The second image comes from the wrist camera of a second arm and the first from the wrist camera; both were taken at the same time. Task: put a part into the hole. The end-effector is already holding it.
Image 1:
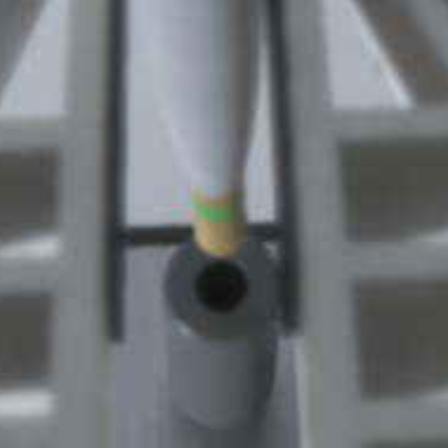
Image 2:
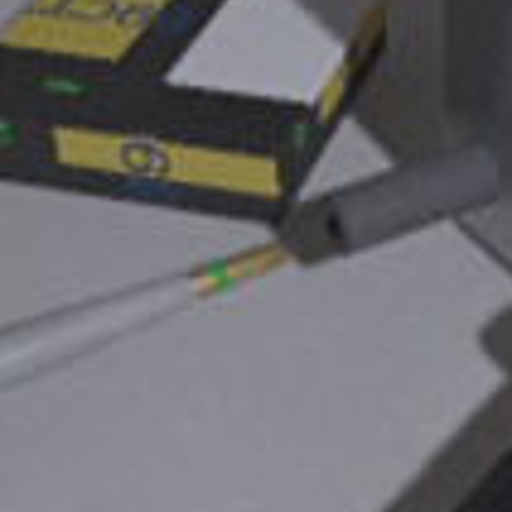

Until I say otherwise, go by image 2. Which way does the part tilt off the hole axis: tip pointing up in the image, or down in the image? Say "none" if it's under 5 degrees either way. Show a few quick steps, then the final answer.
Tip at (283, 251)
30 mm back along its center line: (87, 326)
If it were straight, that would be at (84, 323)
The difference has a component of 3.8 px down in the image
At about 7.48 px/mm, that's 3.8 / 7.48 = 0.5 mm
Its tail end leans asin(0.5 / 30) = 1° that way, so its tip points up in the image
Answer: none
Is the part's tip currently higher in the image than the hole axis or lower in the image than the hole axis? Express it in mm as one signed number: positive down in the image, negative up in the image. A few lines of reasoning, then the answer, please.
Tip at (283, 251), hole at (332, 226)
Gap along the axis ≈ 8.0 mm
Pushed straight in, it lands at (332, 233)
Its miss has a component of 6.8 px down in the image
Scale that way ≈ 7.02 px/mm
Offset = 6.8 / 7.02 = 1.0 mm
Answer: 1.0
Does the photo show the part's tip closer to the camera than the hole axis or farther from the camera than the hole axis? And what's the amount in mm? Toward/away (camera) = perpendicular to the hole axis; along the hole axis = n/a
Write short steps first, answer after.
Image 2: tip at (283, 251), hole at (332, 226)
Image 1: tip at (222, 237), hole at (222, 285)
Let g be the gap along the axis, d the offset away from image 2's camera, and s the offset downward in image 2
s ≈ 1.0 mm
In image 2 it looks 7.7 mm out along the axis: 0.92 g + 0.38 d = 7.7
In image 1 it looks 0.0 mm across the axis (right is positive): 0.75 d - 0.66 s = 0.0
Solving: g = 8.0 mm, d = 0.9 mm
Answer: 0.9 mm farther
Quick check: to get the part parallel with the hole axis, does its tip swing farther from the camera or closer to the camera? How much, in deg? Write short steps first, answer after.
If it were straight, the part would be seen about 69° from end-on
It's seen about 68° from end-on
Its tail end leans 69 - 68 = 1° closer to the camera, so its tip points farther from the camera
Answer: 1 degree closer
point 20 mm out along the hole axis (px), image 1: (222, 199)
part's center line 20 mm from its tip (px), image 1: (214, 143)
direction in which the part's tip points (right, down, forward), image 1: [-0.01, 0.52, 0.86]
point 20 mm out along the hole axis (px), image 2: (205, 272)
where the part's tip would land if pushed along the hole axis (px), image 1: (222, 270)
